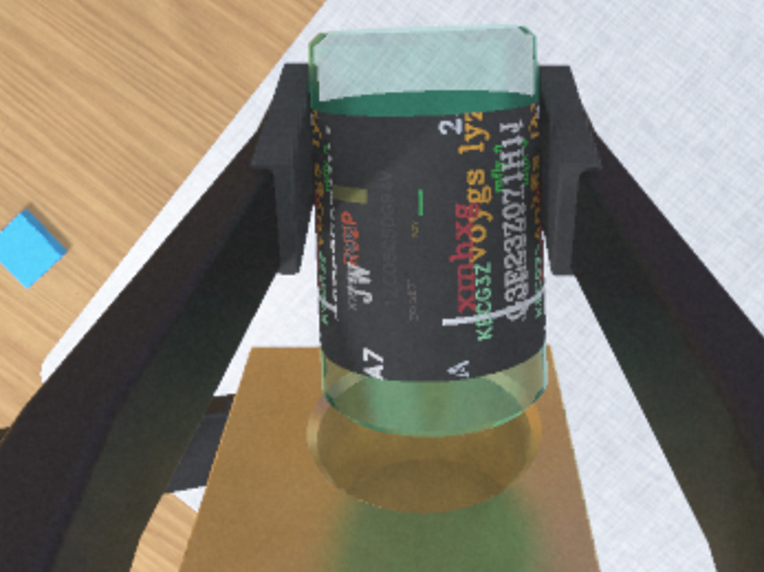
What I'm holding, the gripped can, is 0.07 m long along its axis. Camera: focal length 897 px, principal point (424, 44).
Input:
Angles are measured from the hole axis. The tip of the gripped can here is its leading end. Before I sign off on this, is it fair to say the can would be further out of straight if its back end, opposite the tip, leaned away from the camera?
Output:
Yes

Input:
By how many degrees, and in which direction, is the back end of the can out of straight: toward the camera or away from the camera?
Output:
13.2°, away from the camera

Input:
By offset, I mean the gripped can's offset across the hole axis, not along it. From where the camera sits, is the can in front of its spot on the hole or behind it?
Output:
in front

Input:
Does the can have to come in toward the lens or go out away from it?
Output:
out

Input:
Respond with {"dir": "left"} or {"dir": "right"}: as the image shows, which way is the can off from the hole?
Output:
{"dir": "right"}

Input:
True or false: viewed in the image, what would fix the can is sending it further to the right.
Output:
False
